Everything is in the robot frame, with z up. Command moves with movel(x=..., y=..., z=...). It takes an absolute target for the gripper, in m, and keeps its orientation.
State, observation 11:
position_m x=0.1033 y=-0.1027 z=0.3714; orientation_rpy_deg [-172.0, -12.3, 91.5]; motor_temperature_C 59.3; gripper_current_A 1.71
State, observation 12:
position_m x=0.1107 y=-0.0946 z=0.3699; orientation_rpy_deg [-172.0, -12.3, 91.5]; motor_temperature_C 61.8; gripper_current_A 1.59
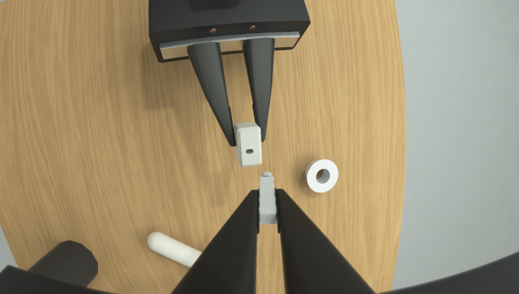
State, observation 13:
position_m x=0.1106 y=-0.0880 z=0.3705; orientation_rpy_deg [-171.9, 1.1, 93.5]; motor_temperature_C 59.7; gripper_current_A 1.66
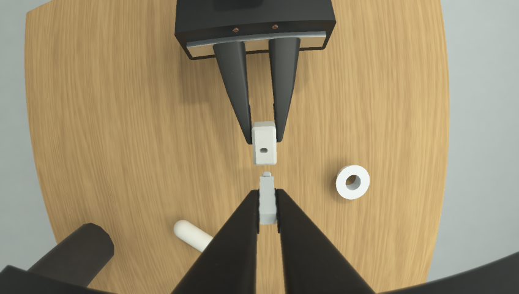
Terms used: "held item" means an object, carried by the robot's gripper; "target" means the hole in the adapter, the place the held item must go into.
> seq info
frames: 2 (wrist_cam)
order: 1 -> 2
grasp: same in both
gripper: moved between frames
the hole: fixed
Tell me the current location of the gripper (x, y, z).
x=0.1106 y=-0.0880 z=0.3705
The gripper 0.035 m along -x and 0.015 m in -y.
movel(x=0.0756, y=-0.1030, z=0.3705)
